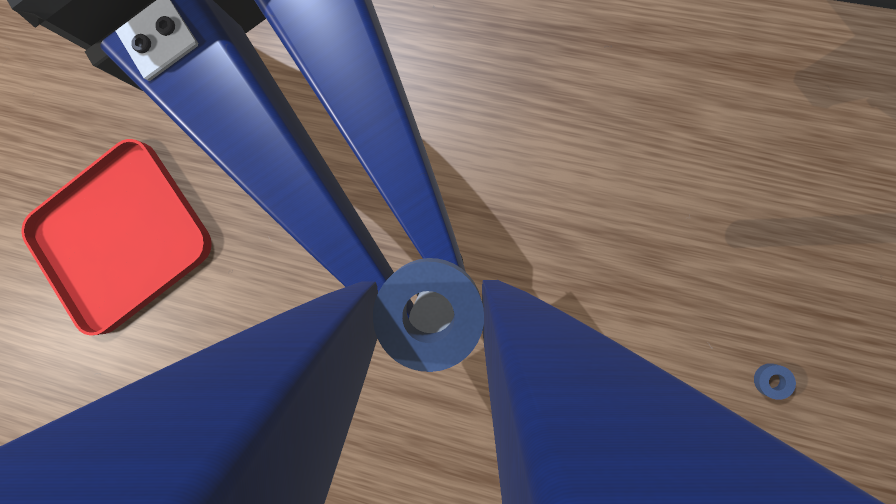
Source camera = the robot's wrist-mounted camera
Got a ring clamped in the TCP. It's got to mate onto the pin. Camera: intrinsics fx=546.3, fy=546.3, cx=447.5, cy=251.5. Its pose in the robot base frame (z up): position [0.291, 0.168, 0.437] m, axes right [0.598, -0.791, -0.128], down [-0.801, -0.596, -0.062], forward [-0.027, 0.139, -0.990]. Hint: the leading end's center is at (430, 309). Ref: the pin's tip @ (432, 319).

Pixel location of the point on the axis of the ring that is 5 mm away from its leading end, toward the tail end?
(429, 313)
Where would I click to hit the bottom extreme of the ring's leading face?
(430, 359)
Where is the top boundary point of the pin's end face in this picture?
(432, 296)
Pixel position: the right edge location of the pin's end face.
(455, 319)
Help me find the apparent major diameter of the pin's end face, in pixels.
46 px
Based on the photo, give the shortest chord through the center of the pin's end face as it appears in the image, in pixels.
45 px
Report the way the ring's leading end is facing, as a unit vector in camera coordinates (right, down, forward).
[0.02, -0.07, 1.00]
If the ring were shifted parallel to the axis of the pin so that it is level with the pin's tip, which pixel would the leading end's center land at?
(430, 309)
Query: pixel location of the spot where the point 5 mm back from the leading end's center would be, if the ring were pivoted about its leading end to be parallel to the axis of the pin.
(429, 313)
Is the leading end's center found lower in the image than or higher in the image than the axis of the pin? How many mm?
higher, 3 mm
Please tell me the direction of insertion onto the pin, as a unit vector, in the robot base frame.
[0.04, 0.17, -0.99]
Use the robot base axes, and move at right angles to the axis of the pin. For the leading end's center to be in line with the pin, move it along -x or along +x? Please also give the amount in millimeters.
-x, 2 mm
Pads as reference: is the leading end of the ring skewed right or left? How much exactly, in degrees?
0°
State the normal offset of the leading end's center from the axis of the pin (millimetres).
3 mm
